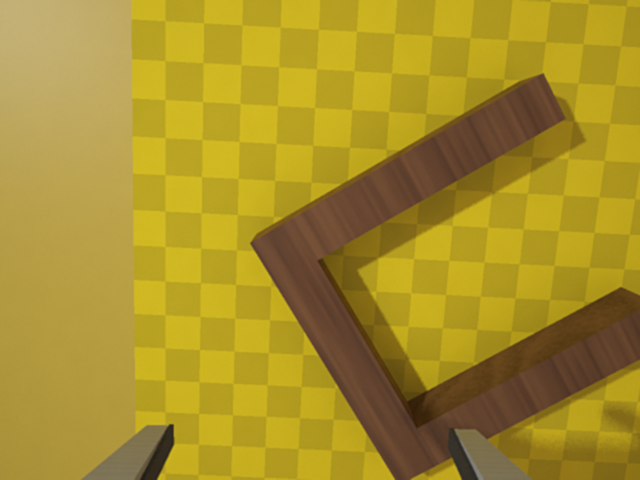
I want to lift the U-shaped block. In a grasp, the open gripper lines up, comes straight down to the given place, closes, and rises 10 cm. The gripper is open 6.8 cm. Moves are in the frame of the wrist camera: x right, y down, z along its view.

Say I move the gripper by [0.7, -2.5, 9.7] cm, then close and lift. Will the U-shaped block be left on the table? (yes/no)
yes
